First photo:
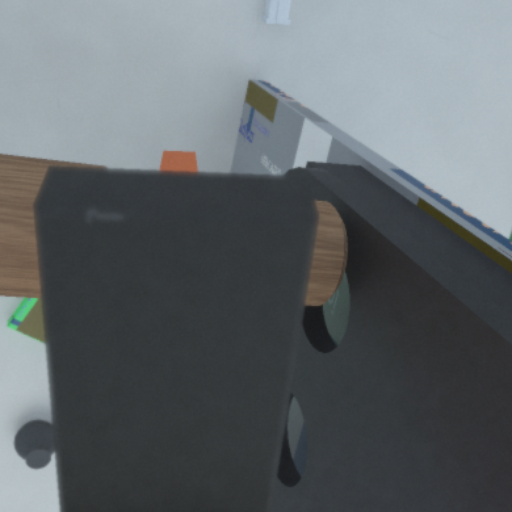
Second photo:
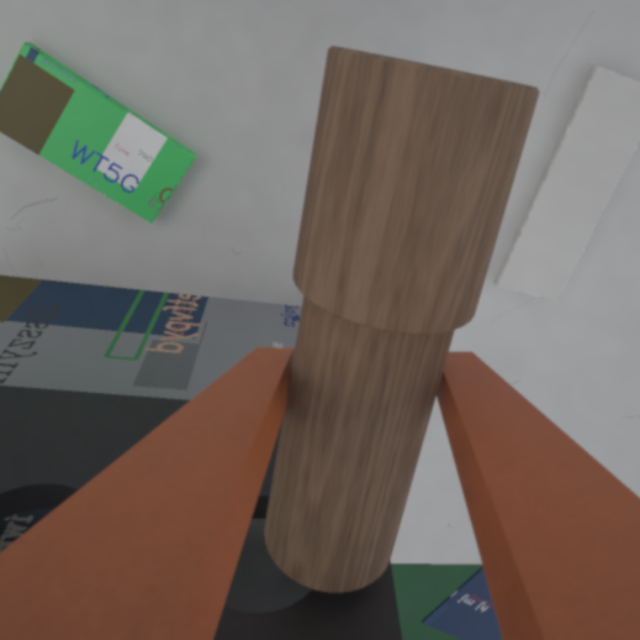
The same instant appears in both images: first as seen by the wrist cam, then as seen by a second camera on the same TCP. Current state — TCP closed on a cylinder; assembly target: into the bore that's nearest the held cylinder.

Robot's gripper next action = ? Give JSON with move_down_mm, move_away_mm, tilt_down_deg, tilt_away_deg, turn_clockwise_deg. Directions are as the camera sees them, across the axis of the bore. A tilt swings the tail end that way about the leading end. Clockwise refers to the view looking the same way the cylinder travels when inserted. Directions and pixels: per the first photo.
{"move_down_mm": 11.5, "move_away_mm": 5.9, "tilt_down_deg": 3, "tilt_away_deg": -2, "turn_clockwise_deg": 0}
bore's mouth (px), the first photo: (322, 300)
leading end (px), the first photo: (326, 254)
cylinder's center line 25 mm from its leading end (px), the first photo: (228, 245)
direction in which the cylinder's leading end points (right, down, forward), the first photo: [0.96, 0.09, 0.27]
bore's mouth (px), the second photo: (260, 548)
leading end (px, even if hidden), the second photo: (327, 541)
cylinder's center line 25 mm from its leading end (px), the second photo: (350, 439)
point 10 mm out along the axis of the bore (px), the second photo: (265, 511)
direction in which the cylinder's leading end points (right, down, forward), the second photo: [-0.19, 0.92, 0.36]
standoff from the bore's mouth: 2.4 mm
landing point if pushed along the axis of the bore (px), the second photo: (325, 549)
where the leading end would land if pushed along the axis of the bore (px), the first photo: (335, 254)
